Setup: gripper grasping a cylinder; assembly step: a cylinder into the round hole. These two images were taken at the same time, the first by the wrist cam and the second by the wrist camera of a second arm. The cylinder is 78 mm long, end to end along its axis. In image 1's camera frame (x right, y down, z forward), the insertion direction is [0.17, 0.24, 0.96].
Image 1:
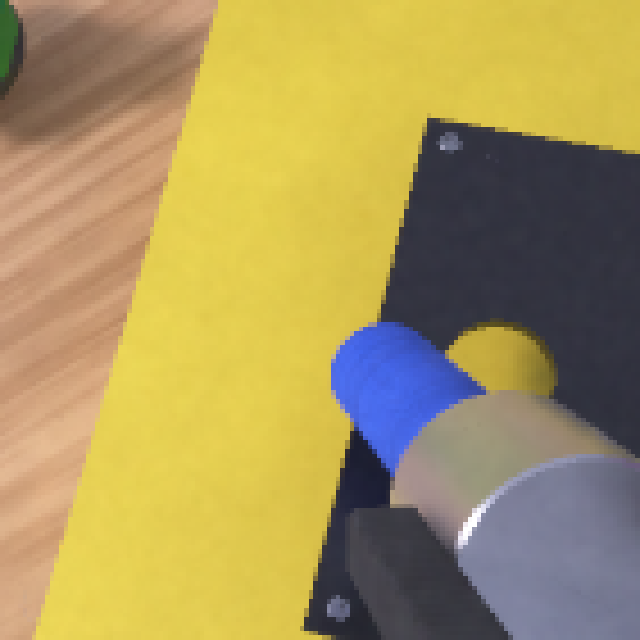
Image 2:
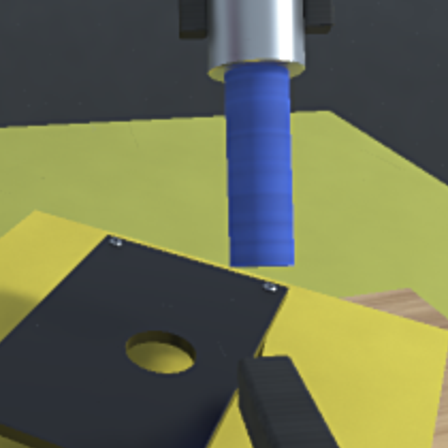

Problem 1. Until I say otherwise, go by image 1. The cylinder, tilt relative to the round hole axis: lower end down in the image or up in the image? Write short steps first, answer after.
Lower end at (382, 373)
50 mm back along its center line: (484, 480)
If it were straight, that would be at (408, 276)
The difference has a component of 192.7 px down in the image
At about 7.6 px/mm, that's 192.7 / 7.6 = 25.4 mm
Its upper end leans asin(25.4 / 50) = 31° that way, so its lower end points up in the image
So: Up
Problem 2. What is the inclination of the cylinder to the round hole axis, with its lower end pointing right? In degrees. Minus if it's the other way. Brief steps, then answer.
Lower end at (382, 373)
50 mm back along its center line: (484, 480)
If it were straight, that would be at (408, 276)
The difference has a component of 69.3 px right
At about 8.11 px/mm, that's 69.3 / 8.11 = 8.5 mm
Its upper end leans asin(8.5 / 50) = 10° that way, so its lower end points left
So: -10
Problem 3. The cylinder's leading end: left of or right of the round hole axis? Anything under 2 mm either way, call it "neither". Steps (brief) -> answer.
Lower end at (382, 373), round hole at (499, 372)
Gap along the axis ≈ 28.8 mm
Pushed straight in, it lands at (372, 410)
Its miss has a component of 129.1 px left
Scale that way ≈ 5.34 px/mm
Offset = 129.1 / 5.34 = 24.2 mm
So: Left
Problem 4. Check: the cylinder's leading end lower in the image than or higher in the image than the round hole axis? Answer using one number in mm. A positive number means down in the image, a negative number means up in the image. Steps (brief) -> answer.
Lower end at (382, 373), round hole at (499, 372)
Gap along the axis ≈ 28.8 mm
Pushed straight in, it lands at (372, 410)
Its miss has a component of 33.2 px down in the image
Scale that way ≈ 5.03 px/mm
Offset = 33.2 / 5.03 = 6.6 mm
So: 6.6
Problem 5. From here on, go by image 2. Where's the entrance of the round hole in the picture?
(160, 351)
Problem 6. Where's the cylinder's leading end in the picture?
(261, 266)
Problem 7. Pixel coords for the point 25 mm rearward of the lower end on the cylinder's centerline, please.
(259, 176)
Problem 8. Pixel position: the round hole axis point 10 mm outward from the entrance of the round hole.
(165, 322)
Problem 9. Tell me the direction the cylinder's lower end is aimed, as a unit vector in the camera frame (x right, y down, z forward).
[0.02, 1.00, -0.04]
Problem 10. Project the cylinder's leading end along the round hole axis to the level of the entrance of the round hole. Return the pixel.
(244, 350)
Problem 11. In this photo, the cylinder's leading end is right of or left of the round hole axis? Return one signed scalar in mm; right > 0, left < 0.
23.7
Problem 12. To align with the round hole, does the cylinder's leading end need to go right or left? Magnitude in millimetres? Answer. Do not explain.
23.7 mm left
